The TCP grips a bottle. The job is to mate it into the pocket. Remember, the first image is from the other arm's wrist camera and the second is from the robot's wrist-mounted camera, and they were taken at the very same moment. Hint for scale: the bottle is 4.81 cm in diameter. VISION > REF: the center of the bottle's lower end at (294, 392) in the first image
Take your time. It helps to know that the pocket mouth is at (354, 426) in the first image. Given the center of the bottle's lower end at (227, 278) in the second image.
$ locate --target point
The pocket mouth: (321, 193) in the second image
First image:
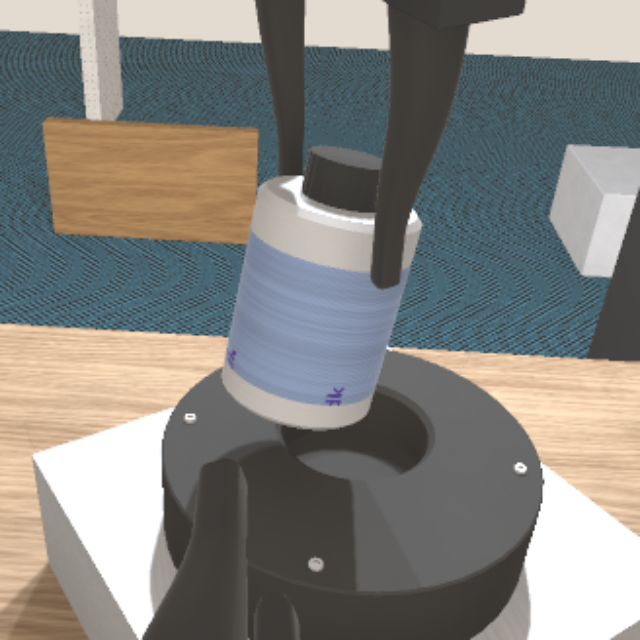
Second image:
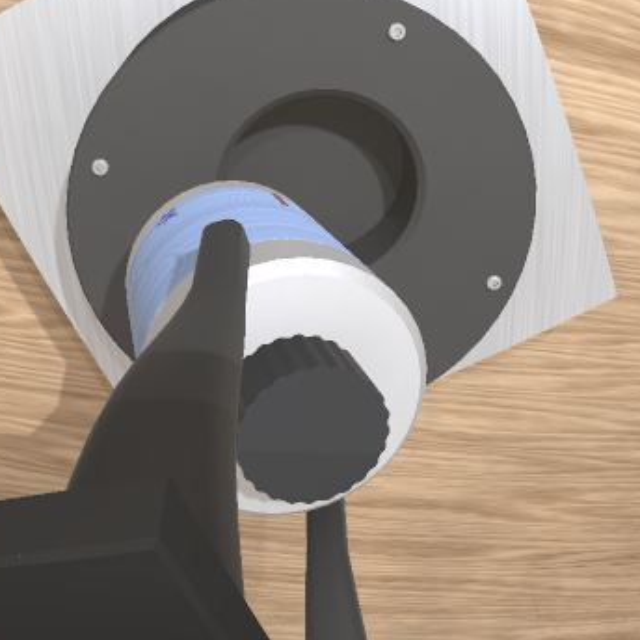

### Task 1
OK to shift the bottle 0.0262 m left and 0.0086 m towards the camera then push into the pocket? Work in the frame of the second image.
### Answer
No. That move goes the wrong way. Tilt the bottle's rear end 11° left and 6° away from the camera, pivoting on its leading end. Move the bottle 0.0262 m right and 0.0086 m towards the camera. Then slide it straight in.
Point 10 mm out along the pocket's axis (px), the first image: (357, 403)
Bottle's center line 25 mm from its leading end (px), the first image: (311, 322)
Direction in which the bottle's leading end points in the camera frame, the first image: [-0.19, 0.88, 0.43]
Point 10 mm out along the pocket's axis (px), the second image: (326, 207)
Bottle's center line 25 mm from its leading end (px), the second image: (247, 316)
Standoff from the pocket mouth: 0.0248 m
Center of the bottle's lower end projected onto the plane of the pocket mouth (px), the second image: (227, 237)
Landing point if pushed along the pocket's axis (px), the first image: (290, 452)
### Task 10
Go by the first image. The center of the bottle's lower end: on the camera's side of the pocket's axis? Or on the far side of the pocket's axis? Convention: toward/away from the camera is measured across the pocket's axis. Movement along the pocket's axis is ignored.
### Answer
Camera's side
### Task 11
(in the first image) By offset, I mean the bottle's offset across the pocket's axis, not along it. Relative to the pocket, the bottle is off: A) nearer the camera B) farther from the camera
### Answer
A
